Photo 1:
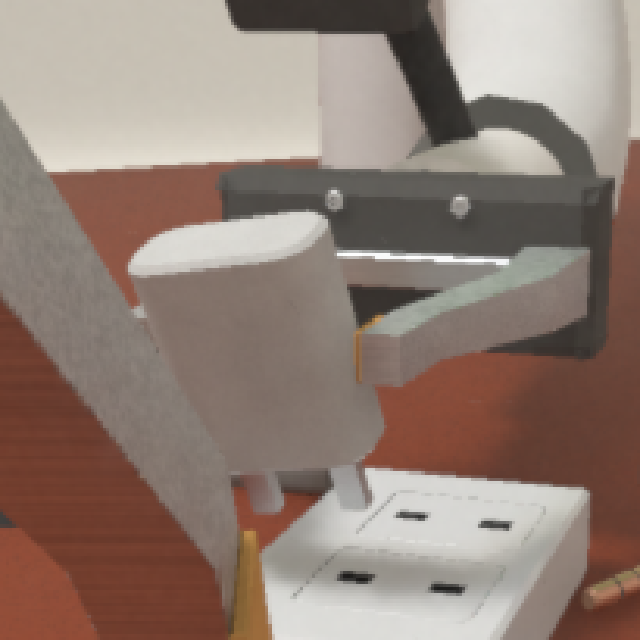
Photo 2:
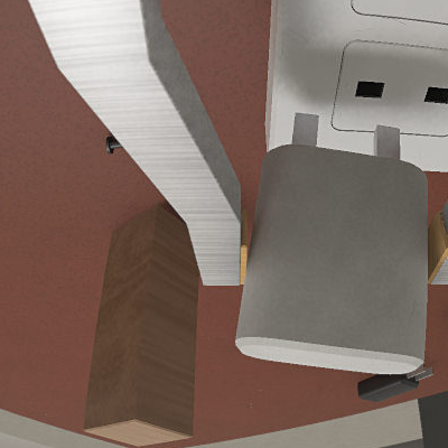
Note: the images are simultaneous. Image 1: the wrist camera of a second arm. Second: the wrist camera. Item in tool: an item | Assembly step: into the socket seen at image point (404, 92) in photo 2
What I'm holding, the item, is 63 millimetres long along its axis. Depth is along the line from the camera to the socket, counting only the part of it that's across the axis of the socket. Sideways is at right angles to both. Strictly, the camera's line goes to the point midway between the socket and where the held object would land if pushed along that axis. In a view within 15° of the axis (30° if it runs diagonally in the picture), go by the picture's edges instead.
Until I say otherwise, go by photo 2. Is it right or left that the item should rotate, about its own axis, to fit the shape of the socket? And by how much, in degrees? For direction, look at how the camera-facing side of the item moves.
0°
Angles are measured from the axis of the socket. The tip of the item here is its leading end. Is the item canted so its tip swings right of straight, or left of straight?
Right
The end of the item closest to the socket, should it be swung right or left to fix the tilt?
It should be swung left.
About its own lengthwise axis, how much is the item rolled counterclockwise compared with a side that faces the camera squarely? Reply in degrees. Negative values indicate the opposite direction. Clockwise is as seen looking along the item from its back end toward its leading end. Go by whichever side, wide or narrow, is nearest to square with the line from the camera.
-9
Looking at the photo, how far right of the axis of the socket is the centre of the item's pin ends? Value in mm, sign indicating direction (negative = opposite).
-18.6
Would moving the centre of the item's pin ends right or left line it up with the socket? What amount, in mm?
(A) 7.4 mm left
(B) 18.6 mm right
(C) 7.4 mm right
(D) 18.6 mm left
B
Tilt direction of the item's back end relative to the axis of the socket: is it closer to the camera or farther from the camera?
farther
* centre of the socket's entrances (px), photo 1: (400, 583)
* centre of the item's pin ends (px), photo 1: (313, 508)
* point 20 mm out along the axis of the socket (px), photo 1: (399, 499)
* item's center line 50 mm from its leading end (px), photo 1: (245, 301)
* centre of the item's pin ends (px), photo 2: (347, 123)
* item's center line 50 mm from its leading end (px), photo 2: (334, 303)
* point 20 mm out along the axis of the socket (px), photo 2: (422, 136)
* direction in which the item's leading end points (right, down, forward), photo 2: [0.15, -0.94, 0.32]
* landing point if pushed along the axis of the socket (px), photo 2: (338, 88)
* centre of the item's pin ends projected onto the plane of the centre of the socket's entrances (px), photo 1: (316, 573)
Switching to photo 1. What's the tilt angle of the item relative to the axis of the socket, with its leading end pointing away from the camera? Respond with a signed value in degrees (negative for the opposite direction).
+10
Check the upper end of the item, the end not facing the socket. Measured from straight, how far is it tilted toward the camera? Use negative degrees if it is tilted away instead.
10°
